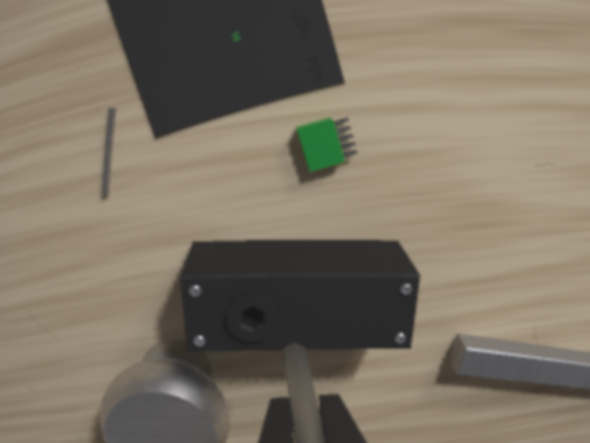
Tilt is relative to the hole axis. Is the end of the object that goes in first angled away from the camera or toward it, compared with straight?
away
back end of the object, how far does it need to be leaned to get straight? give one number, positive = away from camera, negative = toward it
+4°
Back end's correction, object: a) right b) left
b
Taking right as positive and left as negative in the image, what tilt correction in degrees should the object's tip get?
2°
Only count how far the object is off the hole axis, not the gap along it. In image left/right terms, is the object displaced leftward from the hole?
No
